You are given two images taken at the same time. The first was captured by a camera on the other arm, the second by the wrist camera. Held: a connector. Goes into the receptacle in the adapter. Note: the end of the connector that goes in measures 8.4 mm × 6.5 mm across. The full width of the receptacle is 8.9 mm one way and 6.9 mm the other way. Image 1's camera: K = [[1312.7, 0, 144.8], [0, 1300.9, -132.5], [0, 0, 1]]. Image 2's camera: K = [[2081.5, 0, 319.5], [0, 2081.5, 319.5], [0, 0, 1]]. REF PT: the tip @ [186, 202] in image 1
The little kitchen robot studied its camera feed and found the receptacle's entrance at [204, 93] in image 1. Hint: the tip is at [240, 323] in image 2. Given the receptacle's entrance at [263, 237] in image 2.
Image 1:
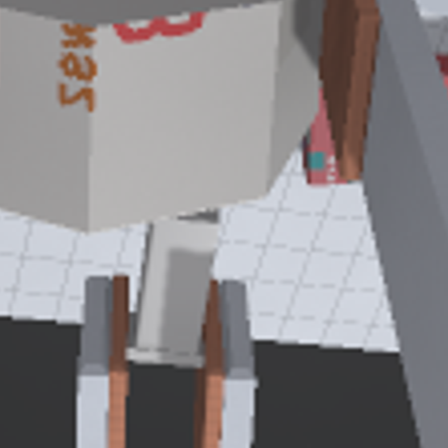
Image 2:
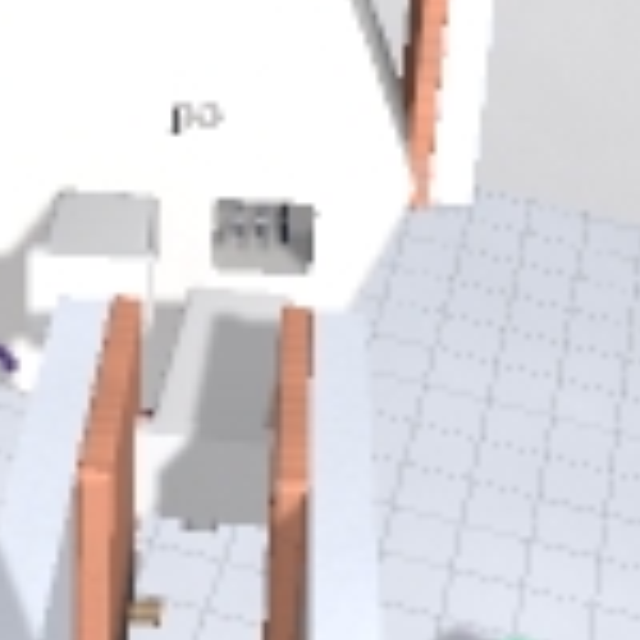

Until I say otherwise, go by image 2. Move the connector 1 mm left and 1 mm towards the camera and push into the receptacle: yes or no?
No. That move goes the wrong way. Swing the connector's back end 5 deg right and 4 deg towards the camera, pivoting on its tip. Shift the connector 1 mm right and 1 mm towards the camera. Then guide it straight in.
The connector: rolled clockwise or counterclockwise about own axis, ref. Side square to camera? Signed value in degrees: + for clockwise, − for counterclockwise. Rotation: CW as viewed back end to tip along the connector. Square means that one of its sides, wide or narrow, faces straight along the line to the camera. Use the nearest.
-10
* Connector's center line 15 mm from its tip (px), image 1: [171, 297]
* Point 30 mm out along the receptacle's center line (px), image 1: [192, 300]
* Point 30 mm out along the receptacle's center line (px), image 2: [253, 398]
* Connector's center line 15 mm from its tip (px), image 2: [216, 421]
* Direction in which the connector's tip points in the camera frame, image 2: [0.09, -0.48, 0.87]
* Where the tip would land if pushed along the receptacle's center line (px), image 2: [246, 244]
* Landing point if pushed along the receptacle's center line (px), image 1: [192, 90]
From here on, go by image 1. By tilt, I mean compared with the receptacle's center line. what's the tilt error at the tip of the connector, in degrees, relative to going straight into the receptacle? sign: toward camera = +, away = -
+3°
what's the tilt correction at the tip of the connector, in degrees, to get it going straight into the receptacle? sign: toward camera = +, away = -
-3°
